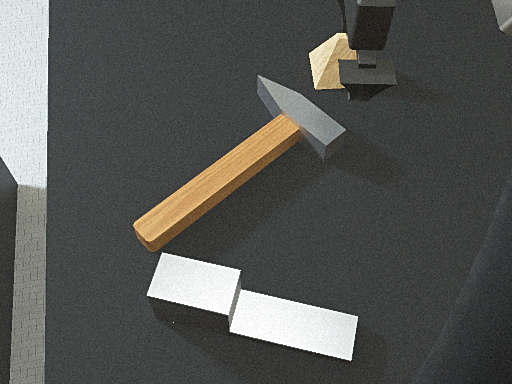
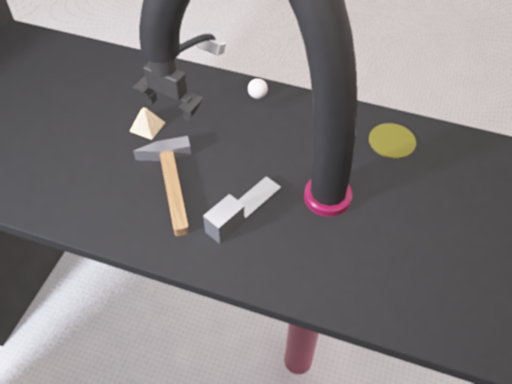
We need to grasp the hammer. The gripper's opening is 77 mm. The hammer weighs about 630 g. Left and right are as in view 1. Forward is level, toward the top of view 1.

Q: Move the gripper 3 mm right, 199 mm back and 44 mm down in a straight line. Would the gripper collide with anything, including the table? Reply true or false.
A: false
